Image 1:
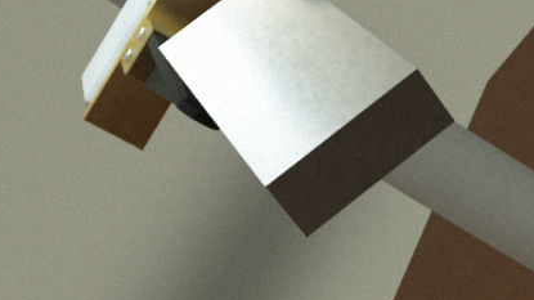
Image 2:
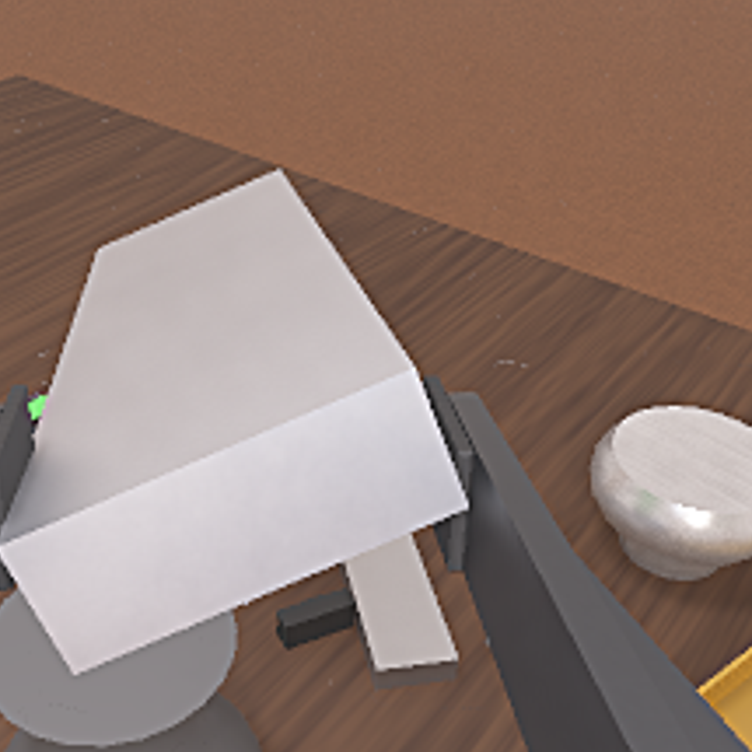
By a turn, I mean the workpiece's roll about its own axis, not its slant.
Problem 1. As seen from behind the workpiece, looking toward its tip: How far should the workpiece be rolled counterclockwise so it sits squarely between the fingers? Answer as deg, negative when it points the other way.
-22.5
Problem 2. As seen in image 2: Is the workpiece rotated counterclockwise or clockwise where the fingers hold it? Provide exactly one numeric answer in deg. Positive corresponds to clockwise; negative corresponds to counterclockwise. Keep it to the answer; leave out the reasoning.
-22.5
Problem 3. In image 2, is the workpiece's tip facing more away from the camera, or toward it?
away
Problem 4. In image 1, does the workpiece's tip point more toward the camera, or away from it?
toward
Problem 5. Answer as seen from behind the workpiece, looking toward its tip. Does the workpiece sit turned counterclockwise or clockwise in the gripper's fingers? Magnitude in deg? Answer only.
counterclockwise, 22.5°
